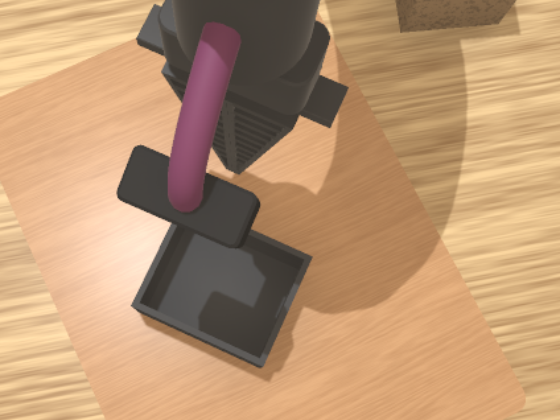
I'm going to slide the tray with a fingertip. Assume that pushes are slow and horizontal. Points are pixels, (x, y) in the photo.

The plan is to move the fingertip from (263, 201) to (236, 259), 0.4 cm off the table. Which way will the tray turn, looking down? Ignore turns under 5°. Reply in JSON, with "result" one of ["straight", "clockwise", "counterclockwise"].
{"result": "straight"}
